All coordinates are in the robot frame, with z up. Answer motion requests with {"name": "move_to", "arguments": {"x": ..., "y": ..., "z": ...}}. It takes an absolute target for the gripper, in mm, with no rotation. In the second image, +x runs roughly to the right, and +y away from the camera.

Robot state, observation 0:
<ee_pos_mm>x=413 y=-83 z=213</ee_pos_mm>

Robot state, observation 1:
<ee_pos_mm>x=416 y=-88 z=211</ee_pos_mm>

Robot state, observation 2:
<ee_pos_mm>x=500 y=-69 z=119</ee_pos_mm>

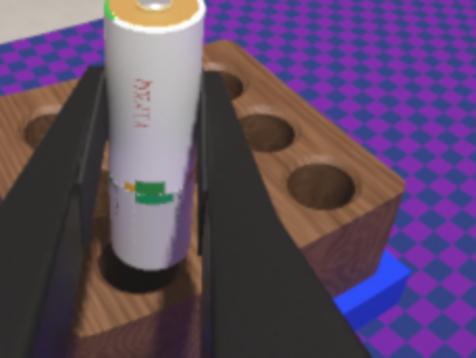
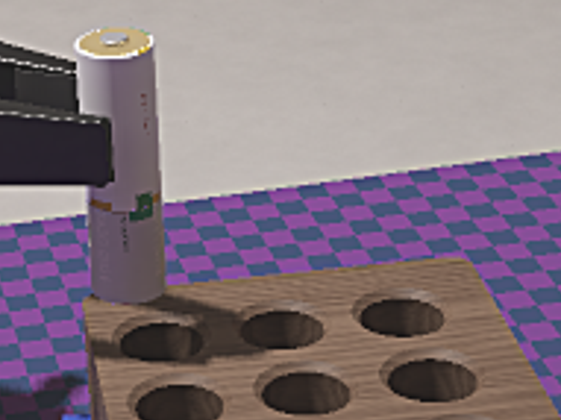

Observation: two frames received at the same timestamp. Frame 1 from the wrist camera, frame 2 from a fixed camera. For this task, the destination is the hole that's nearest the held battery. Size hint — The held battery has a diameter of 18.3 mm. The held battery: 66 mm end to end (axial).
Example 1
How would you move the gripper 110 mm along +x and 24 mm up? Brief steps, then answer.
Now at x=500 y=-69 z=119
Move by x=110 y=0 z=24
x: 500 + 110 = 610
y: -69 + 0 = -69
z: 119 + 24 = 143
Answer: {"name": "move_to", "arguments": {"x": 610, "y": -69, "z": 143}}
